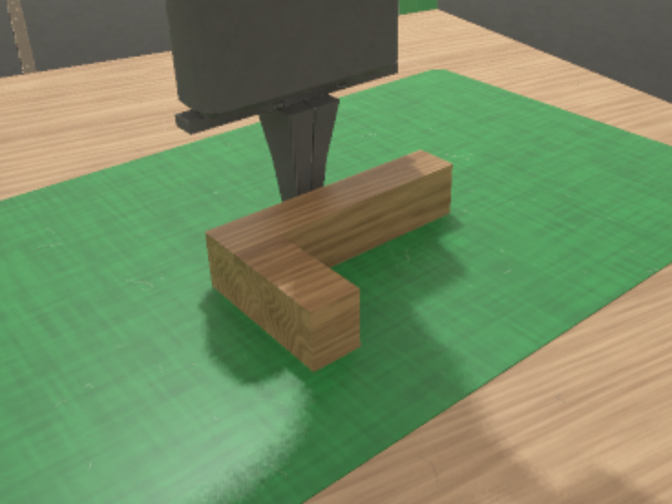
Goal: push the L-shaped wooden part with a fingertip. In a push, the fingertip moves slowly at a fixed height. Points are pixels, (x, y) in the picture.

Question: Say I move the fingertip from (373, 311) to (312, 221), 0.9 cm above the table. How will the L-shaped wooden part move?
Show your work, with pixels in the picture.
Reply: In the picture, it goes mostly up.
The center of mass is at (327, 241). Projected to the push's height, it's at (328, 249).
The push's line passes through the center of mass.
Pushing up, through the center of mass, slides it with almost no turn.
Answer: It slides along with almost no turn.
